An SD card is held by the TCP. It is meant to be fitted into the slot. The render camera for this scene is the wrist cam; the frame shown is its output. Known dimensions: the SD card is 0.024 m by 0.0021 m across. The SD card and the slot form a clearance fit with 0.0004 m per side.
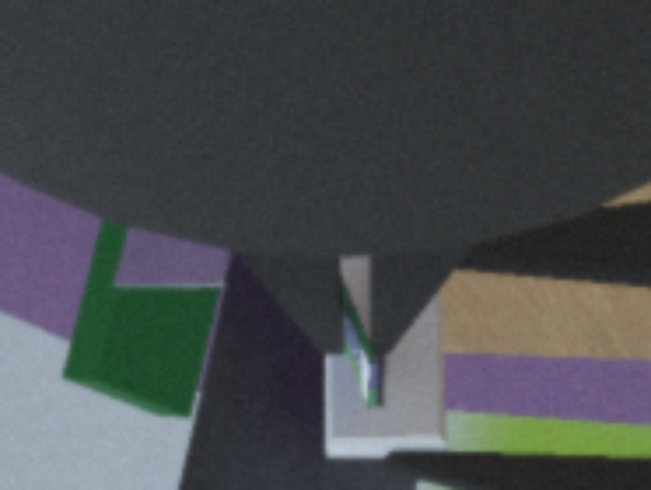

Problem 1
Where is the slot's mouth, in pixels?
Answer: (377, 356)

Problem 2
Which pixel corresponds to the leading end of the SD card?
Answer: (354, 363)

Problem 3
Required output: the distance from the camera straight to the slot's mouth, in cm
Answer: 20.6 cm

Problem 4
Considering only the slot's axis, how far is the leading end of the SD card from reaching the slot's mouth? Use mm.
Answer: Can't tell exactly at this size: probably 0 to 4 mm. A closer look would help.

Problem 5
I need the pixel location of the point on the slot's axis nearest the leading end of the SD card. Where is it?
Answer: (377, 356)

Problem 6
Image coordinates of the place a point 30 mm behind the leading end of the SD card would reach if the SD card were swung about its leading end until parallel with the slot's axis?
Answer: (352, 319)

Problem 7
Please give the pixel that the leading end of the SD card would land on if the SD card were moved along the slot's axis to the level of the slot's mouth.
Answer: (354, 363)

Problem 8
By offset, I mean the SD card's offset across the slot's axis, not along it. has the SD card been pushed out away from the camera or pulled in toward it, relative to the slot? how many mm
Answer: pulled in toward the camera, 1.8 mm

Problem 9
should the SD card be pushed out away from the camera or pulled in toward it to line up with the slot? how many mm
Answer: pushed out away from the camera, 1.8 mm

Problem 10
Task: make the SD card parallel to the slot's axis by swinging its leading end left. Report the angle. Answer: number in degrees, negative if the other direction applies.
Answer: 0

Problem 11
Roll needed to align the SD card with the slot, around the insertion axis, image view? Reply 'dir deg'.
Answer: cw 20

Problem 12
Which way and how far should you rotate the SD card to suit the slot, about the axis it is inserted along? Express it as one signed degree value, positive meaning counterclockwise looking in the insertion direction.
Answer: -20°

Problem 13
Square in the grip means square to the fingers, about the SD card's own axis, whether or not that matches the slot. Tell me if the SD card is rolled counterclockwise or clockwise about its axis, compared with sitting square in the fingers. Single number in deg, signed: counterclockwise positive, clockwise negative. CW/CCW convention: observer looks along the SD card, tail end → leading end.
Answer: 20
